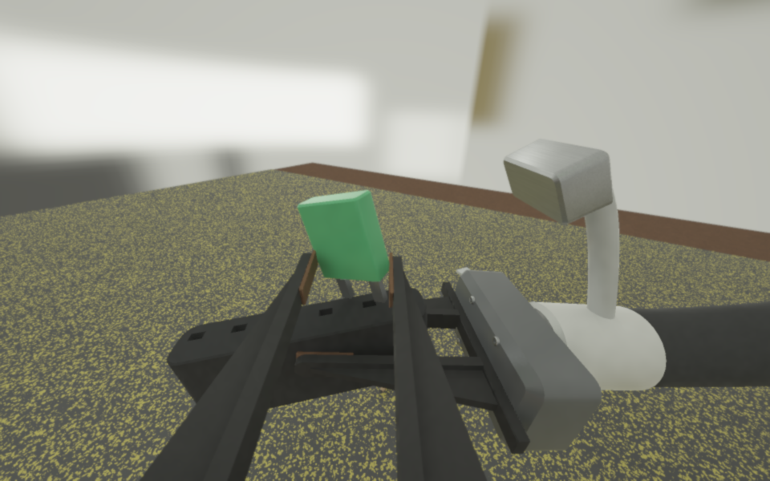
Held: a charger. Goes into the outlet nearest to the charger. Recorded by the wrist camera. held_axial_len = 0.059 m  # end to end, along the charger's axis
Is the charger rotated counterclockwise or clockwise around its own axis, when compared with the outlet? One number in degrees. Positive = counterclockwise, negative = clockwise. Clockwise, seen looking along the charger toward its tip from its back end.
-36.1
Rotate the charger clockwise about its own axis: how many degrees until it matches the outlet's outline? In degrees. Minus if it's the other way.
-36.1
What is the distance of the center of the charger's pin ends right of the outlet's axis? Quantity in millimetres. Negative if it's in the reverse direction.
-13.1
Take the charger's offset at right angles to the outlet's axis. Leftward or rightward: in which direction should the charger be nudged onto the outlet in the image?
Rightward
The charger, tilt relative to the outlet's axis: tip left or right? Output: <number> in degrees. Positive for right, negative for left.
7.3
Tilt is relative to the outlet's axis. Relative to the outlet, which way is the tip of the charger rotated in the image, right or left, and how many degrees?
Right, 7.3 degrees
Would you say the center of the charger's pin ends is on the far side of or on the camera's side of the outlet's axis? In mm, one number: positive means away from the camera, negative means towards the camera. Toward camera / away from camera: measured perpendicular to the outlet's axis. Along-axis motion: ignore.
-0.8
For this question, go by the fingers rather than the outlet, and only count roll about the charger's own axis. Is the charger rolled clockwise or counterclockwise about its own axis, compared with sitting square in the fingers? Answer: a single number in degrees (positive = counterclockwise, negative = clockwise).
-27.9
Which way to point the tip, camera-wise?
Away from the camera.
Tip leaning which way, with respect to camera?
Toward the camera.
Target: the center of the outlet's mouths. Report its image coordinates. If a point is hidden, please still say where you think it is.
(388, 300)
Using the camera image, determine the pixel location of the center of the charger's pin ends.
(364, 298)
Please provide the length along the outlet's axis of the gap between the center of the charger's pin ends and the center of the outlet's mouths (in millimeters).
4.5 mm
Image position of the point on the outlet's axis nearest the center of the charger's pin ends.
(387, 294)
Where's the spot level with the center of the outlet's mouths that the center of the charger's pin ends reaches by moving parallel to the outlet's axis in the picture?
(365, 304)
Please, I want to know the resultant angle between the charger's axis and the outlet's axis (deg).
9.2°
